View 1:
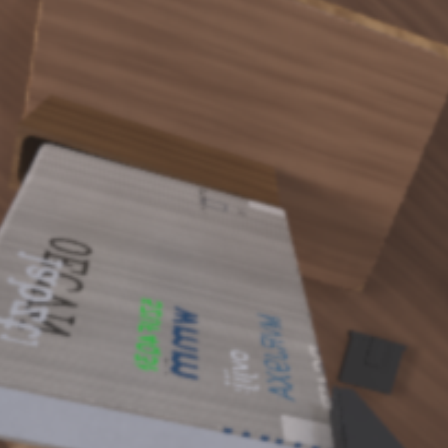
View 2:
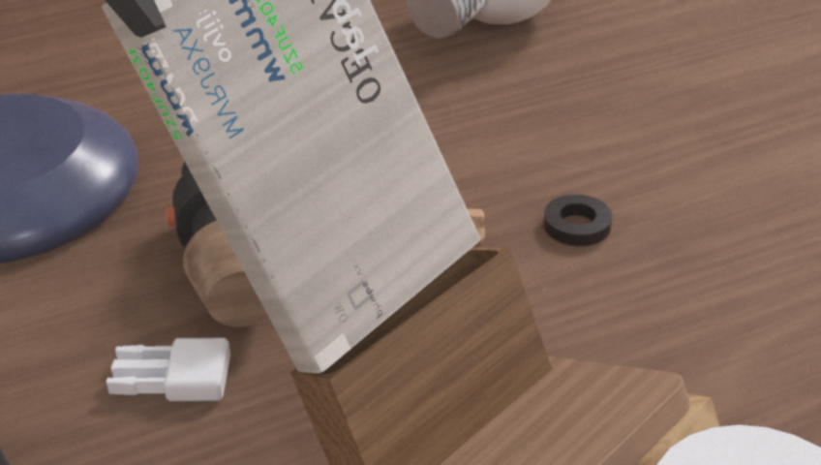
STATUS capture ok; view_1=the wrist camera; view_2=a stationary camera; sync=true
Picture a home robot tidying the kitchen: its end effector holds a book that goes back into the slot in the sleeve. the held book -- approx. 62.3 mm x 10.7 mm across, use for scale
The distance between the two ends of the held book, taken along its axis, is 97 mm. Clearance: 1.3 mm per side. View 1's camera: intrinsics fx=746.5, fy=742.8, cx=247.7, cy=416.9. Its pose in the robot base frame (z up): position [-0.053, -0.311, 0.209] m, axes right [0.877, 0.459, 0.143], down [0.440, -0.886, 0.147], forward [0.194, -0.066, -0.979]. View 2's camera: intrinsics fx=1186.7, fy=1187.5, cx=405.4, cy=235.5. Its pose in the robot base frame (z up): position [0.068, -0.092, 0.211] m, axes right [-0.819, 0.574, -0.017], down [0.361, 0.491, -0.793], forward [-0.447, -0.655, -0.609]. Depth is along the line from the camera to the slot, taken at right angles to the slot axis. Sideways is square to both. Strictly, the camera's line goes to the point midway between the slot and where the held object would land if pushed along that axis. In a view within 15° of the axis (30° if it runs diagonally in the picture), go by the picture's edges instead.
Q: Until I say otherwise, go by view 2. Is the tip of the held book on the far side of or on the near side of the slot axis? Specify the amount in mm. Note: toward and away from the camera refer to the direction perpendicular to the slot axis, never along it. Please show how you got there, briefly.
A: View 2: tip at [393, 302], slot at [404, 307]
View 1: tip at [164, 197], slot at [145, 197]
Let g be the gap along the axis, d the offset away from view 2's camera, and s the offset to the right in view 2
s ≈ -2.2 mm
In view 2 it looks 2.4 mm out along the axis: 0.93 g + 0.36 d = 2.4
In view 1 it looks -1.6 mm out along the axis: 0.31 g + 0.82 d - 0.48 s = -1.6
Solving: g = 4.5 mm, d = -4.9 mm
Answer: Near side, 4.9 mm

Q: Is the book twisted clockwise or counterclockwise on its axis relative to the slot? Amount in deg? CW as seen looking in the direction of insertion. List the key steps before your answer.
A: Across its tip, its midline runs from [308, 372] to [469, 239]
Matched to the slot, that would run from [307, 372] to [470, 239]
So it's rolled about 0°
Answer: 0°

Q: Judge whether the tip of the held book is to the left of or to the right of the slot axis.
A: Left

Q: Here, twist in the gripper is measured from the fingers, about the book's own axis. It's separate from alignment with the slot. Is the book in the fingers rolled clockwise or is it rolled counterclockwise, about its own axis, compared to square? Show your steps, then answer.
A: Across its tip, its midline runs from [308, 372] to [469, 239]
Square in the fingers, that would run from [332, 371] to [445, 242]
So it's rolled about 16° clockwise
Answer: Clockwise

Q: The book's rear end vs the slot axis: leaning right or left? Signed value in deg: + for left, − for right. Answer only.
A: 5

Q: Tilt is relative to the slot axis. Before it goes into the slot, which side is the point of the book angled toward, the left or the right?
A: It's angled toward the right.
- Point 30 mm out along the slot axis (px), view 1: [131, 237]
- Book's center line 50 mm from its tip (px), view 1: [156, 291]
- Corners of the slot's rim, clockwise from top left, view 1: [23, 132], [272, 210], [256, 256], [15, 184]
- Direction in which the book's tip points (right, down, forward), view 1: [-0.06, -0.61, 0.79]
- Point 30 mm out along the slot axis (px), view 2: [364, 203]
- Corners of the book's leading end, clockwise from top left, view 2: [295, 371], [456, 239], [483, 238], [321, 373]
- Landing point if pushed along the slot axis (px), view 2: [399, 317]
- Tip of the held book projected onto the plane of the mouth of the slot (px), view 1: [165, 192]

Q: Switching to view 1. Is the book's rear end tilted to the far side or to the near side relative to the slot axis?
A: Far side

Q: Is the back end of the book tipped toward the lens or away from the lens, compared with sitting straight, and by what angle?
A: Away from the lens, 3°

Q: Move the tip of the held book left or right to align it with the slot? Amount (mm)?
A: Left, 4.5 mm
